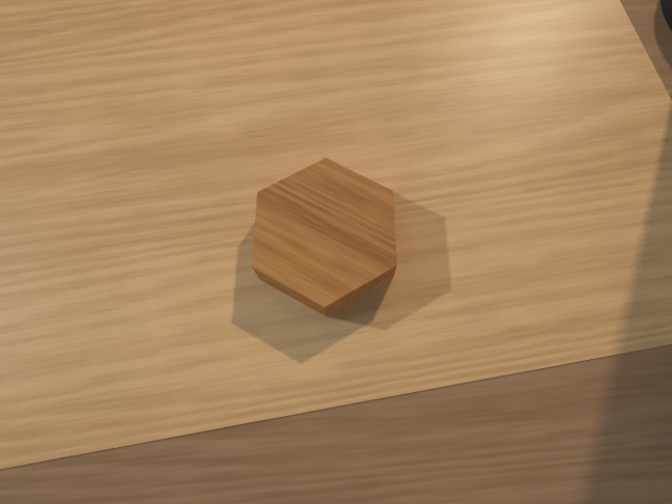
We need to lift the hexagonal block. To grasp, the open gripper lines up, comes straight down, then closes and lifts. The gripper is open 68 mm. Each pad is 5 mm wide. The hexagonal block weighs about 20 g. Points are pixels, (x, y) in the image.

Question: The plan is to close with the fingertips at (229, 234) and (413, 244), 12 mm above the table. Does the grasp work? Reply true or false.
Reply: true
